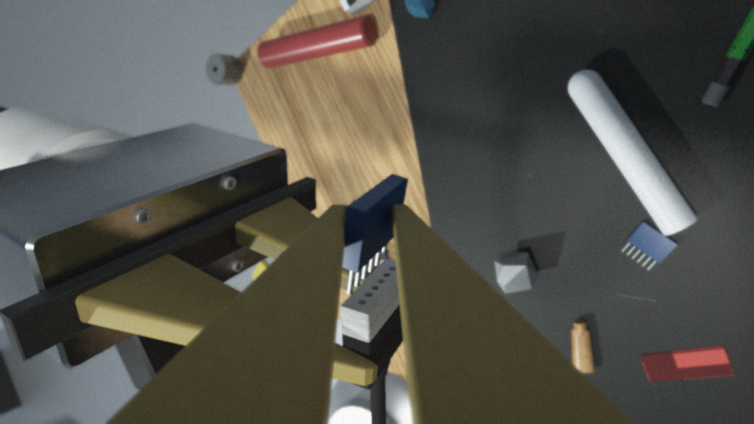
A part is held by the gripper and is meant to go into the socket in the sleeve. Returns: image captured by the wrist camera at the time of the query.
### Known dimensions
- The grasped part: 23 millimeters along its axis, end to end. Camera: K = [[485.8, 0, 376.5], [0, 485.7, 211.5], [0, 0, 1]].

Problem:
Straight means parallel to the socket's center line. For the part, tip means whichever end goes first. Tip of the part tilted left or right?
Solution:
Left
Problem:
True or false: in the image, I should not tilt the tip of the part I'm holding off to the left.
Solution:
True
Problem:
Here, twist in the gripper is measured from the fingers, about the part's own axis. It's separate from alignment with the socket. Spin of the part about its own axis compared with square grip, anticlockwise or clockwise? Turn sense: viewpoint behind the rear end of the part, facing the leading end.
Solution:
Clockwise
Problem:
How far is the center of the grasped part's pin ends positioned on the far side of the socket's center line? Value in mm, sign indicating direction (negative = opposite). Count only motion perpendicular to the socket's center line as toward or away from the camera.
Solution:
-6.0
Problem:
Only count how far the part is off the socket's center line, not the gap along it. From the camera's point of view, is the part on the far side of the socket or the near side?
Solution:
The near side
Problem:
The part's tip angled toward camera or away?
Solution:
away
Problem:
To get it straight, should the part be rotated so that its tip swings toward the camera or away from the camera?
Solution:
Toward the camera
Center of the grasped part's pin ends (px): [367, 274]
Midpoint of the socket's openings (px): [378, 284]
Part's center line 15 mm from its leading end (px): [375, 220]
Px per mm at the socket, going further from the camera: 2.1
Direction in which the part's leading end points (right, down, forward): [-0.13, 0.87, 0.47]
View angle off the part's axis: 54.8°
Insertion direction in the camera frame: [0.00, 0.91, 0.42]
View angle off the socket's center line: 56.5°
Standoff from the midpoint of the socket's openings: 6.9 mm
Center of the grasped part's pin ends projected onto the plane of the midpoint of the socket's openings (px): [367, 297]
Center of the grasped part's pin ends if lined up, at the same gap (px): [378, 261]
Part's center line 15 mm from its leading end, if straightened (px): [367, 218]
